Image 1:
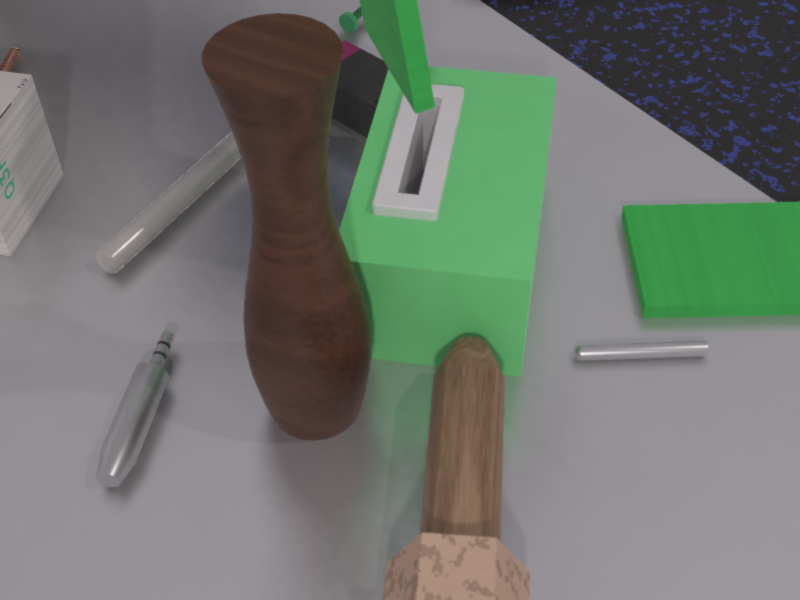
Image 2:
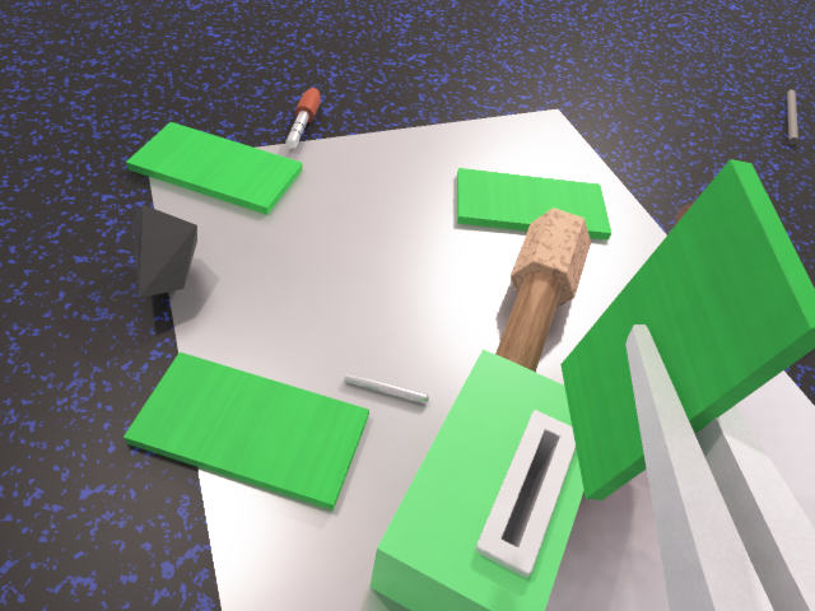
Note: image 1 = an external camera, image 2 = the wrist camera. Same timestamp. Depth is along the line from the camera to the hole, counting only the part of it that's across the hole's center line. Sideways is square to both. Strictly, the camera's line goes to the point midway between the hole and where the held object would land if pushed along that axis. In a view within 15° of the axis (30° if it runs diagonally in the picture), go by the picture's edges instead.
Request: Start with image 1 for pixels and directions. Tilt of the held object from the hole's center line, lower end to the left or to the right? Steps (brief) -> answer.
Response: Lower end at [398, 67]
10 mm back along its center line: [392, 32]
If it were straight, that would be at [397, 32]
The difference has a component of 6.0 px to the left
At about 4.23 px/mm, that's 6.0 / 4.23 = 1.4 mm
Its top leans asin(1.4 / 10) = 8° that way, so its lower end points to the right
=> Right
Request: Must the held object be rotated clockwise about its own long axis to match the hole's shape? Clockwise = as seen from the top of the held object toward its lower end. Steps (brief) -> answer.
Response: Across its lower end, its midline runs from [389, 70] to [408, 64]
Matched to the hole, that would run from [389, 67] to [408, 67]
So it's rolled about 28° anticlockwise
=> Yes
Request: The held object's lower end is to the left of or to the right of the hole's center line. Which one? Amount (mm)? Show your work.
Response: Lower end at [398, 67], hole at [420, 142]
Gap along the axis ≈ 28.0 mm
Pushed straight in, it lands at [400, 156]
Its miss has a component of 20.1 px to the left
Scale that way ≈ 3.79 px/mm
Offset = 20.1 / 3.79 = 5.3 mm
=> Left, 5.3 mm
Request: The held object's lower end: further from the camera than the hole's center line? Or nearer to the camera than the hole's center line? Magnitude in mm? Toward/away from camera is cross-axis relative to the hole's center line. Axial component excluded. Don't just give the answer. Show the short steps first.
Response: Image 1: lower end at [398, 67], hole at [420, 142]
Image 2: lower end at [579, 428], hole at [532, 484]
Let g be the gap along the axis, d the offset away from image 1's camera, and s the offset to the right in image 1
s ≈ -5.3 mm
In image 1 it looks 18.0 mm out along the axis: 0.78 g + 0.63 d + 0.01 s = 18.0
In image 2 it looks 20.2 mm out along the axis: 0.49 g - 0.83 d - 0.27 s = 20.2
Solving: g = 28.0 mm, d = -6.1 mm
=> Nearer, 6.1 mm
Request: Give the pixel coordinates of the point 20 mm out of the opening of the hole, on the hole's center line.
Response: [420, 79]
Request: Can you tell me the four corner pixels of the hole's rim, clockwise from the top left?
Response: [423, 94], [442, 96], [418, 194], [397, 191]
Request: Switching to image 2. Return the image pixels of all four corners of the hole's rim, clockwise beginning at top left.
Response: [545, 429], [560, 436], [518, 547], [501, 538]
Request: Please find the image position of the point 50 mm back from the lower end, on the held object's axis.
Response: [681, 329]
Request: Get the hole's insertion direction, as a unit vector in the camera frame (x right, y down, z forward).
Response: [-0.10, 0.64, 0.76]
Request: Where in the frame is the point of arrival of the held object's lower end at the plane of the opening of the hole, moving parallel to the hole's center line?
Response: [552, 472]
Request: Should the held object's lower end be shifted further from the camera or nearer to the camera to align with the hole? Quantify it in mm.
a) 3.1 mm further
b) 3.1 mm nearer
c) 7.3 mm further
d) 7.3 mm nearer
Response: d
